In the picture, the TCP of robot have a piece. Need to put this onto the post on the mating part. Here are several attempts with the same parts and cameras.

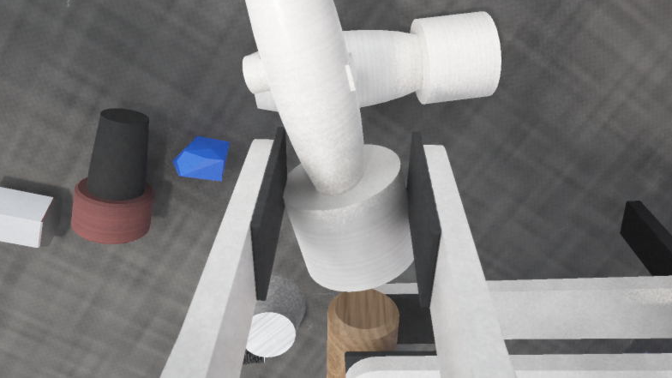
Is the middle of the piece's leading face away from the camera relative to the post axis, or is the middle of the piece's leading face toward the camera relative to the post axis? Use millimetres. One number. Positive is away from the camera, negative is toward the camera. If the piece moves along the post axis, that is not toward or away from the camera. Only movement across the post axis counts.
-3

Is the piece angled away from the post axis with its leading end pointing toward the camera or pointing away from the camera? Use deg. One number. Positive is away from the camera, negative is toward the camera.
2

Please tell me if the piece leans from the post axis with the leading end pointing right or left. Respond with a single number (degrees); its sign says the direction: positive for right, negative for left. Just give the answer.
15
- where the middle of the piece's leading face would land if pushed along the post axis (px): (359, 314)
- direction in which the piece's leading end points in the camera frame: [0.25, 0.87, 0.43]

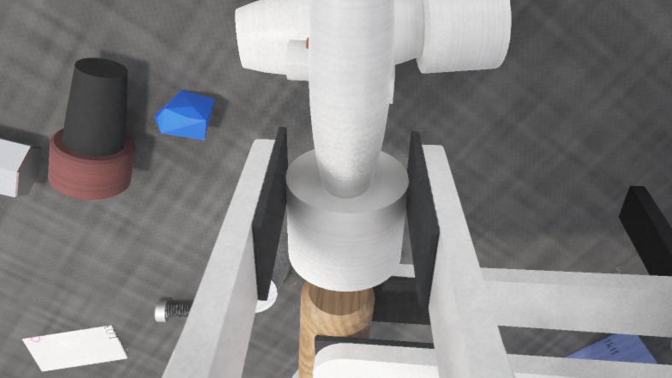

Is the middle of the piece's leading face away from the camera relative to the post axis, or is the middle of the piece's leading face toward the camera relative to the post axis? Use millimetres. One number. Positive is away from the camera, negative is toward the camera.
3

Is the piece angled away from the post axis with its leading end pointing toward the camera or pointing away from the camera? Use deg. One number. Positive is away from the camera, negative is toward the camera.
-3

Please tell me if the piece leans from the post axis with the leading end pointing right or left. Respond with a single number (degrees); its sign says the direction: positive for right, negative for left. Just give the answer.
3
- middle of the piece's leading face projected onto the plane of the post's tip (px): (341, 283)
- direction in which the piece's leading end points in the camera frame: [-0.02, 0.86, 0.51]

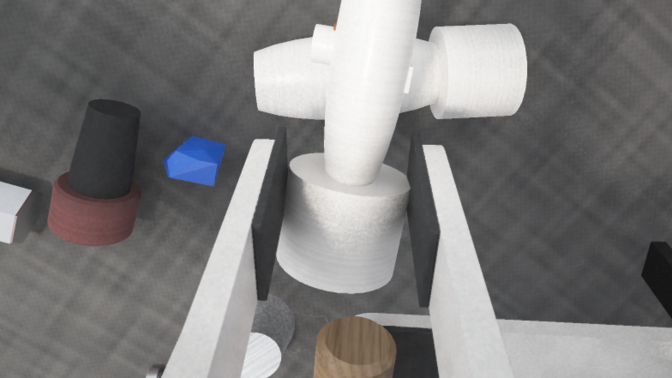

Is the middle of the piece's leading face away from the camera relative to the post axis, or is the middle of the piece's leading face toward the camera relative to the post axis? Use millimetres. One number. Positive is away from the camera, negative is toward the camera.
7

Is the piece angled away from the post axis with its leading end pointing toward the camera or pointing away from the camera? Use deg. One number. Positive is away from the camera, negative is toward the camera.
-9

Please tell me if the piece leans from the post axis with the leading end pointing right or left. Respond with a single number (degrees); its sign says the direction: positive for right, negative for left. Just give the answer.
-4
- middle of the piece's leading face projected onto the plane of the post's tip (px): (329, 315)
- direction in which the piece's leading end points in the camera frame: [-0.16, 0.95, 0.27]

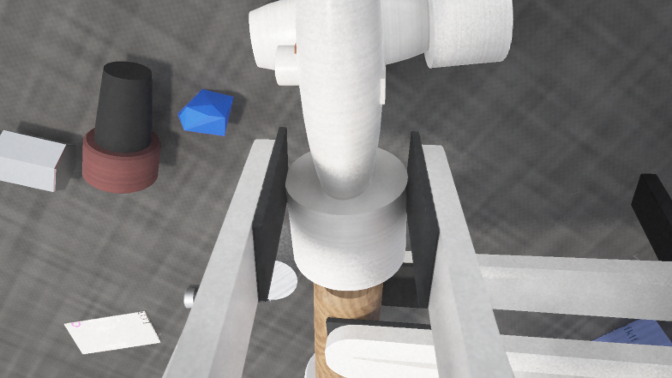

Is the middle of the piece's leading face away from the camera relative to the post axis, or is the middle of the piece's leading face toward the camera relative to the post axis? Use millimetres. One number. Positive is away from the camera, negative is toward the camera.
-5

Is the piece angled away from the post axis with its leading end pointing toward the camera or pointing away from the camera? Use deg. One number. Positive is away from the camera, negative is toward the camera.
-2

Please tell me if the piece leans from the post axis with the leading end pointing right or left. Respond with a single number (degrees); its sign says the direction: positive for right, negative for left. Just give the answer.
3
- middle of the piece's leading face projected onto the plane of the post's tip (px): (347, 288)
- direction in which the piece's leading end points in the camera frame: [0.05, 0.85, 0.53]

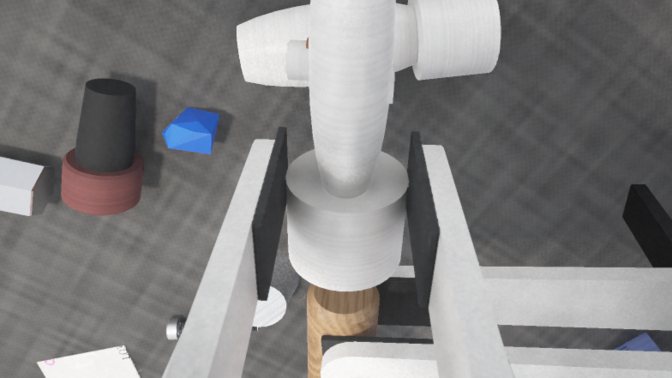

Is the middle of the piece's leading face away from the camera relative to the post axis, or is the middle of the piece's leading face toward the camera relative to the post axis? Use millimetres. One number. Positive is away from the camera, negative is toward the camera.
0

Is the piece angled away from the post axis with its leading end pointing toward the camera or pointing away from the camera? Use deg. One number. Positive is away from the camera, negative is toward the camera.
0

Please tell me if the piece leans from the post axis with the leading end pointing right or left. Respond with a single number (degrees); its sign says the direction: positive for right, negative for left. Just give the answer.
0
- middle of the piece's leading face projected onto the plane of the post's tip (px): (343, 291)
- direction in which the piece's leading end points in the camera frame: [-0.02, 0.86, 0.51]

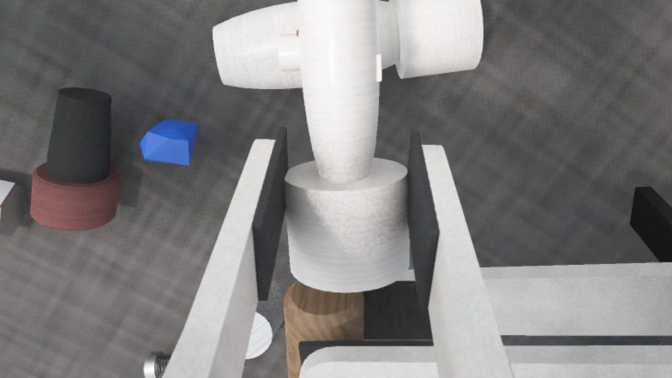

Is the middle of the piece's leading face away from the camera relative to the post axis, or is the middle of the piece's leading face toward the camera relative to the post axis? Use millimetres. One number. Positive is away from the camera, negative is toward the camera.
2

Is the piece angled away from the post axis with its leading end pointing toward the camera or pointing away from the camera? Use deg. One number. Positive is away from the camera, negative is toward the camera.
-10

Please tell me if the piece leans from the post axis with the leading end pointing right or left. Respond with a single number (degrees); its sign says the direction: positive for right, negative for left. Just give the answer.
2
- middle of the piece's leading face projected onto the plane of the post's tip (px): (349, 288)
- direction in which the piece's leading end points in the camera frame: [0.05, 0.97, 0.22]

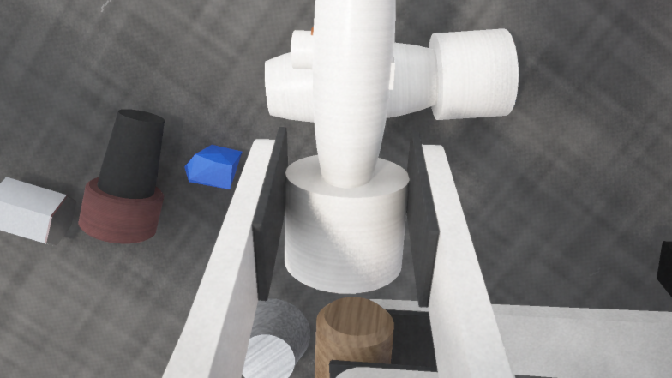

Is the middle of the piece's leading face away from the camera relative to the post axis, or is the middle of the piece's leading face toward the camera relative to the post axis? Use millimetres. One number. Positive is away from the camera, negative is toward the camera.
0

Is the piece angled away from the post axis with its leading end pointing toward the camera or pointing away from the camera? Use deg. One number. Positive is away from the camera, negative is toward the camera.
0

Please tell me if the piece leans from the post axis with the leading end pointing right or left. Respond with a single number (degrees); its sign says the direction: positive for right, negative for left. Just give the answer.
0
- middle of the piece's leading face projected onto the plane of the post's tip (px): (340, 313)
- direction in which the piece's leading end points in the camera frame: [-0.04, 0.95, 0.31]

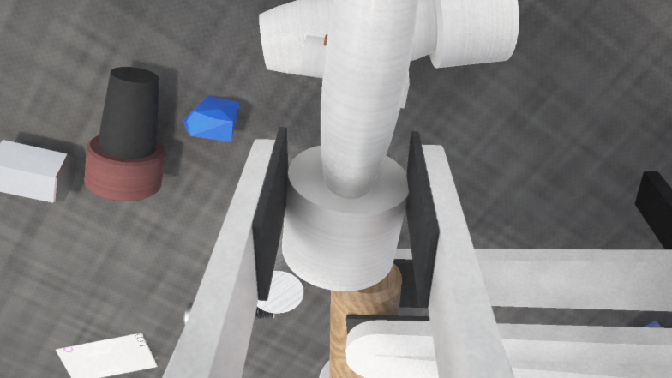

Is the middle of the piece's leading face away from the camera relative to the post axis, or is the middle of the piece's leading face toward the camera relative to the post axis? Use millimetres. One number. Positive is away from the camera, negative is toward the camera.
-6

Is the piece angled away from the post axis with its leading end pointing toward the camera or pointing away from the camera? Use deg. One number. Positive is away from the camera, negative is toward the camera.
0

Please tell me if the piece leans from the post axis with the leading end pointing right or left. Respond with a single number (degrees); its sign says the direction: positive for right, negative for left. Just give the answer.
-6
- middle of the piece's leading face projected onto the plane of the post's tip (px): (337, 284)
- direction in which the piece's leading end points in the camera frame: [-0.11, 0.85, 0.51]
